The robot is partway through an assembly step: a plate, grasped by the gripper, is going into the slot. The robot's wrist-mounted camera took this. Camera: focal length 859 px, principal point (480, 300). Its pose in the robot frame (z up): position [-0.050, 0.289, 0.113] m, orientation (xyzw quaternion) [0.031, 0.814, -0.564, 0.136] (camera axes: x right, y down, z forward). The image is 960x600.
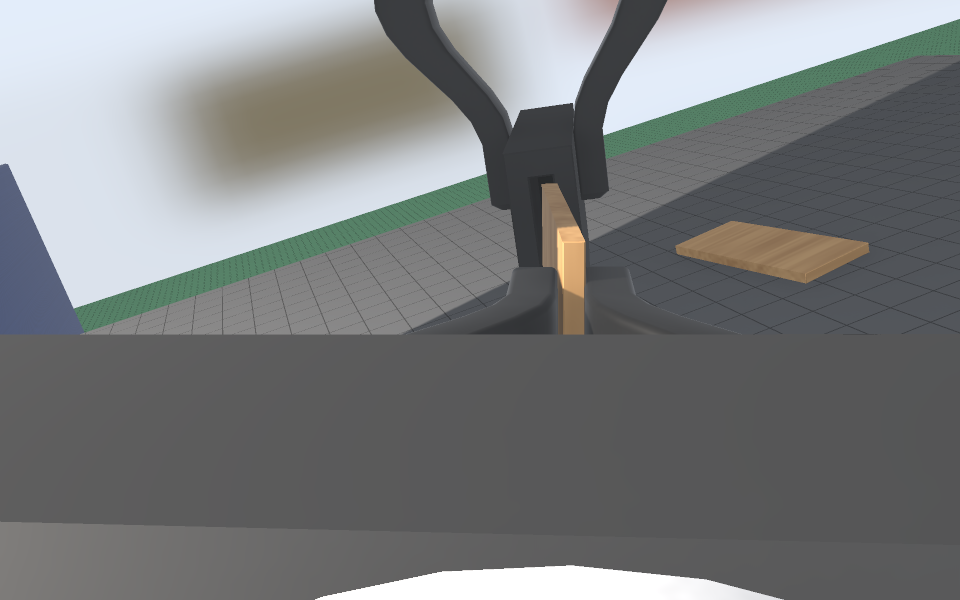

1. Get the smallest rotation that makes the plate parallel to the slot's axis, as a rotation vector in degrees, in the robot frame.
[-4, 0, -6]

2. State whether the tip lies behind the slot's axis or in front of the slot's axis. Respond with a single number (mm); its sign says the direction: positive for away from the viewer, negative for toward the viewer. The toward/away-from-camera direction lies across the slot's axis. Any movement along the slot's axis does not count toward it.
0

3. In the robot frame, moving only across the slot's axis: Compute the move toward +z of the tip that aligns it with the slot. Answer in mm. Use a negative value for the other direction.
0

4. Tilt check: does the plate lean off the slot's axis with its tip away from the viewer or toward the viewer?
away

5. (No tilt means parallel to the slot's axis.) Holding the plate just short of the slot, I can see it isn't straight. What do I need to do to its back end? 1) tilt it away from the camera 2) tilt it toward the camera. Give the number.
1

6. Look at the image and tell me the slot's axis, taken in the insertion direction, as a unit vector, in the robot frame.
[0.00, -1.00, -0.01]

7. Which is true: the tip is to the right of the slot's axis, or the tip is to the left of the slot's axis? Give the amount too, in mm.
0 mm

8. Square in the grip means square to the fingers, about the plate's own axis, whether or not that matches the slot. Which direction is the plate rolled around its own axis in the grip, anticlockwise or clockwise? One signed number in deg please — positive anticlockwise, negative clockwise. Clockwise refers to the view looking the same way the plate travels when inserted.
0

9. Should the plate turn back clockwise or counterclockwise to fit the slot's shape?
counterclockwise

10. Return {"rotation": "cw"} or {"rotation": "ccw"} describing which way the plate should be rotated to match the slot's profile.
{"rotation": "ccw"}

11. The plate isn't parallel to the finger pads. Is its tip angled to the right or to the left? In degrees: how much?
5 degrees left

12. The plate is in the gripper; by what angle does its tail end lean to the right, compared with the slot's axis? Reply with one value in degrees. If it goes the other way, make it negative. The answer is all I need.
4

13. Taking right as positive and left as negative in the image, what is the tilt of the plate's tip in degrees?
-4°

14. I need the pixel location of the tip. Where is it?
(550, 246)

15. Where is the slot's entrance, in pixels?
(549, 241)

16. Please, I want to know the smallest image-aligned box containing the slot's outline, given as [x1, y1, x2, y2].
[529, 175, 568, 302]

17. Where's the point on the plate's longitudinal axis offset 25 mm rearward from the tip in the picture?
(557, 271)

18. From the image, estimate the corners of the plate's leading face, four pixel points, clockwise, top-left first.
(541, 183), (557, 183), (558, 306), (543, 307)

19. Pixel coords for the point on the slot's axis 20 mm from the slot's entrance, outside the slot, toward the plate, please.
(546, 268)

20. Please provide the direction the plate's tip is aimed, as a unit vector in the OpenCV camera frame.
[0.02, -0.26, 0.96]

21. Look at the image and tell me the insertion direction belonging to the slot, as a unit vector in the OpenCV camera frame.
[0.11, -0.35, 0.93]

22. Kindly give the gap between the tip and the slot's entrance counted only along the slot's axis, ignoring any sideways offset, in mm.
5

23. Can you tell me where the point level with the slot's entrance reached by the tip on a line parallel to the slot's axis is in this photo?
(550, 239)

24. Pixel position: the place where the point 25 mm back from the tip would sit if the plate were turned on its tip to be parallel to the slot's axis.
(546, 283)
